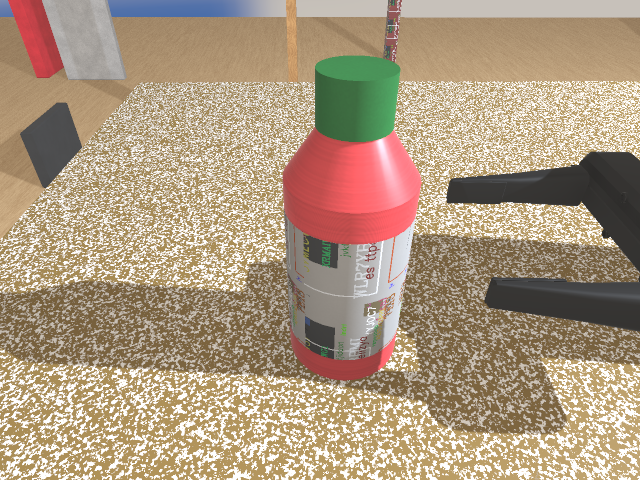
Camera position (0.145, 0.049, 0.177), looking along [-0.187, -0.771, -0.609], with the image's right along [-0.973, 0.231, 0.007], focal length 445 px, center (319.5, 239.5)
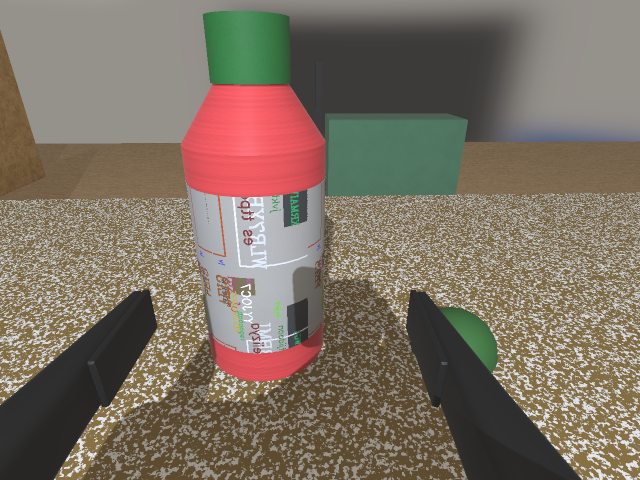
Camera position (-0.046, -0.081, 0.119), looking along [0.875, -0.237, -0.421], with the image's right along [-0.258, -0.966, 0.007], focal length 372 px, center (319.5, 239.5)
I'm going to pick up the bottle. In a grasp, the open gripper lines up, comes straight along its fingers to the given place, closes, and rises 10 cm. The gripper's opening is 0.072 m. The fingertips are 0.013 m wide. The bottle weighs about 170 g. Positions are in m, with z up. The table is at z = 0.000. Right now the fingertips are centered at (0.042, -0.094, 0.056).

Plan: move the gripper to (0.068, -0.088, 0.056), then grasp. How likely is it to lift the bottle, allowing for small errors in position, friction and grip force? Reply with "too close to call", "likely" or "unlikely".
unlikely

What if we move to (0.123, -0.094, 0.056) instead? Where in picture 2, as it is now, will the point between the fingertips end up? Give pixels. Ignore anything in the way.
(252, 212)

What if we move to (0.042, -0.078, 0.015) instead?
(237, 421)
